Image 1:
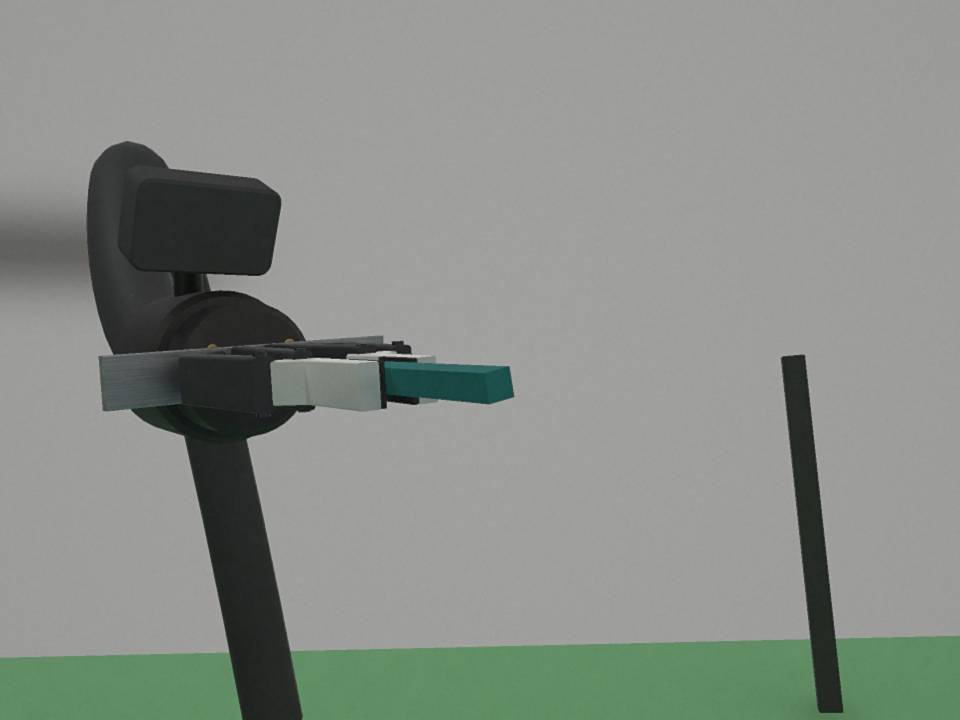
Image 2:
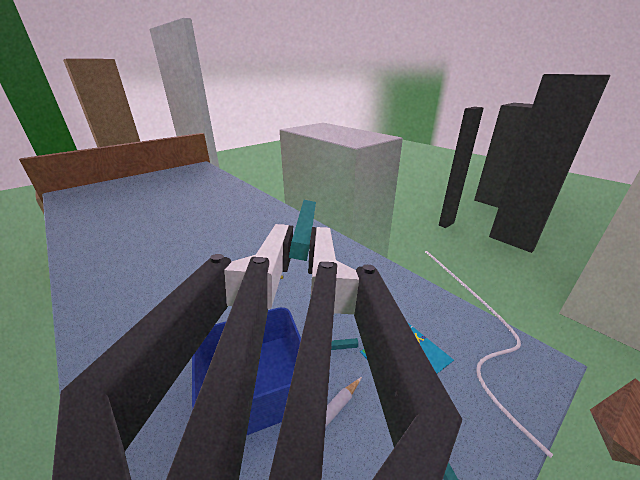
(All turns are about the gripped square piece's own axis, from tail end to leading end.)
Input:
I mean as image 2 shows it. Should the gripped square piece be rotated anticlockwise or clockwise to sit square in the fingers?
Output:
anticlockwise

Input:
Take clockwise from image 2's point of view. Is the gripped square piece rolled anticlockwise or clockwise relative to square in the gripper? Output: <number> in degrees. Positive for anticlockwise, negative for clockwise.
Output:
-7

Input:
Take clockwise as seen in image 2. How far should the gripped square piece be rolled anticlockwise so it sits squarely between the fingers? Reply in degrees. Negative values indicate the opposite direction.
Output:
7
